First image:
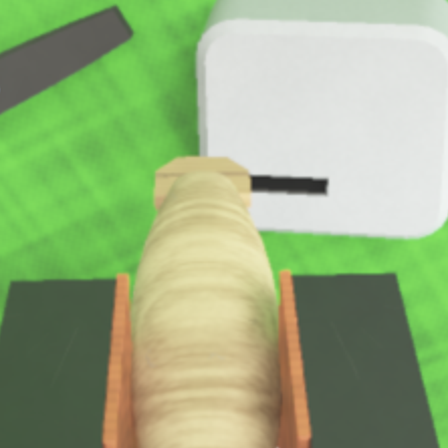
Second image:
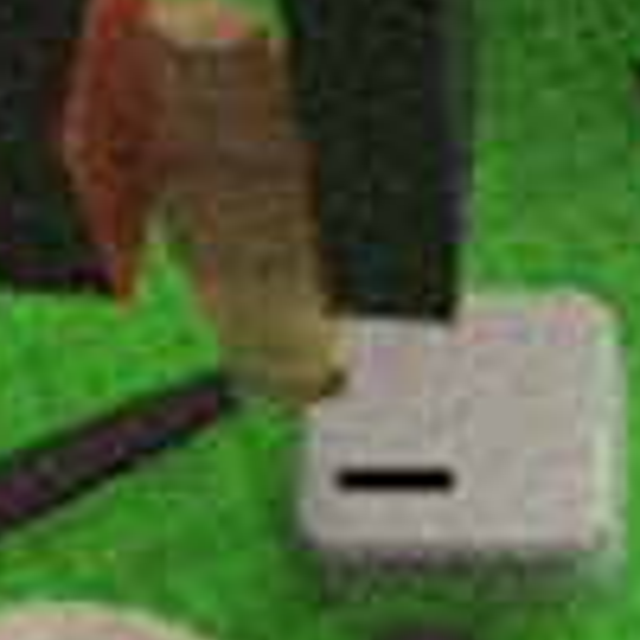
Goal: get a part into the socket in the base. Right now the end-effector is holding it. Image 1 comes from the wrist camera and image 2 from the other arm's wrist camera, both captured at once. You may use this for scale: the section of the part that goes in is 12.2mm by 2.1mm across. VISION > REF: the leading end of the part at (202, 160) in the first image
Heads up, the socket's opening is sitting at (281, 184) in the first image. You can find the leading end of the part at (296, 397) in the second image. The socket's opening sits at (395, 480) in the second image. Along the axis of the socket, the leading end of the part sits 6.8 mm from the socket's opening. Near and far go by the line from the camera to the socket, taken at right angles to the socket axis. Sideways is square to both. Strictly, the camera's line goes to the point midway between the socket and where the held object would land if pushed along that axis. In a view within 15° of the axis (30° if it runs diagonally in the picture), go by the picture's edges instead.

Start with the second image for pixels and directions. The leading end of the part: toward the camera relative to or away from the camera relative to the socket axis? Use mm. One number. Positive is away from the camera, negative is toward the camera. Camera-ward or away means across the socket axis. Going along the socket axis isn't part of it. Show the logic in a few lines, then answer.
The second image: tip at (296, 397), socket at (395, 480)
The first image: tip at (202, 160), socket at (281, 184)
Let g be the gap along the axis, d the offset away from the second image's camera, and s the offset to the right in the second image
s ≈ -4.7 mm
In the second image it looks 13.1 mm out along the axis: 0.45 g + 0.89 d + 0.02 s = 13.1
In the first image it looks -1.1 mm out along the axis: 0.51 g - 0.64 d - 0.57 s = -1.1
Solving: g = 6.8 mm, d = 11.4 mm
Answer: 11.4

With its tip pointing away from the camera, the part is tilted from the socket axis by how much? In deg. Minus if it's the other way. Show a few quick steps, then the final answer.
Tip at (296, 397)
50 mm back along its center line: (235, 147)
If it were straight, that would be at (137, 140)
The difference has a component of 44.4 px toward the camera
At about 9.74 px/mm, that's 44.4 / 9.74 = 4.6 mm
Its back end leans asin(4.6 / 50) = 5° that way, so its tip points away from the camera
Answer: 5

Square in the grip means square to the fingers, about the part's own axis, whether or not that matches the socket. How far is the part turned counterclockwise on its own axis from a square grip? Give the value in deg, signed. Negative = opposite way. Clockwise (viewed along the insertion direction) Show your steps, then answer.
Across its tip, its midline runs from (264, 394) to (326, 399)
Square in the fingers, that would run from (264, 394) to (326, 399)
So it's rolled about 0°
Answer: 0

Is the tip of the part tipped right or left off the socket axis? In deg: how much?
left, 8°
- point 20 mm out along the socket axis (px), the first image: (266, 264)
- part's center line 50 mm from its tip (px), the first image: (206, 407)
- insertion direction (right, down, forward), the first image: [0.13, -0.44, 0.89]
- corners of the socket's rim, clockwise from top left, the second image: (340, 471), (452, 469), (451, 489), (338, 490)
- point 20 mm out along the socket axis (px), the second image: (352, 403)
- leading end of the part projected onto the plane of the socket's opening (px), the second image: (312, 423)
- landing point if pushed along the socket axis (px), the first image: (209, 136)

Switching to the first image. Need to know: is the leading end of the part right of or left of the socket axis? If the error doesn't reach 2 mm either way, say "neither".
left
